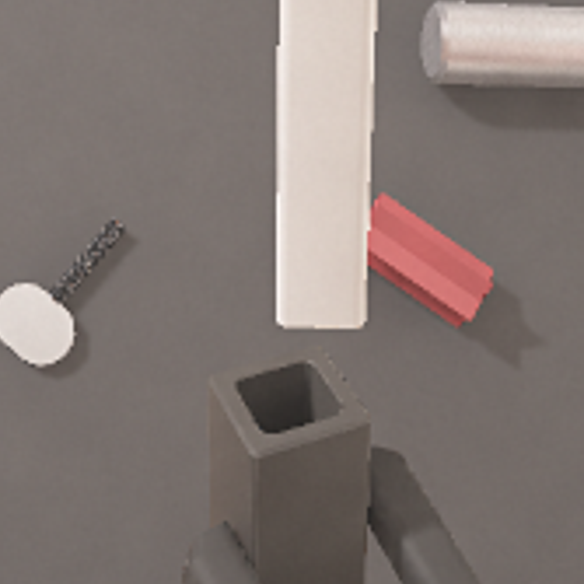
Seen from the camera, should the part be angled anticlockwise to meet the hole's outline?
Yes

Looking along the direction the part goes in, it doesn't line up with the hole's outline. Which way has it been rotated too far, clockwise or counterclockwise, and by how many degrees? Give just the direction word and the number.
clockwise 25.7

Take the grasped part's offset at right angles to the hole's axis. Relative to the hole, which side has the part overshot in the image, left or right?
Right

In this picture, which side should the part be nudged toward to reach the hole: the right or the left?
It should be nudged toward the left.

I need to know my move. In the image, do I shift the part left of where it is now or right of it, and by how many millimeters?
Left of it, 2.9 mm

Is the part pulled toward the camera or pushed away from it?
pulled

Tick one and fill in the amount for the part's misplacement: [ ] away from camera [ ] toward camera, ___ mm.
Toward camera, 5.9 mm
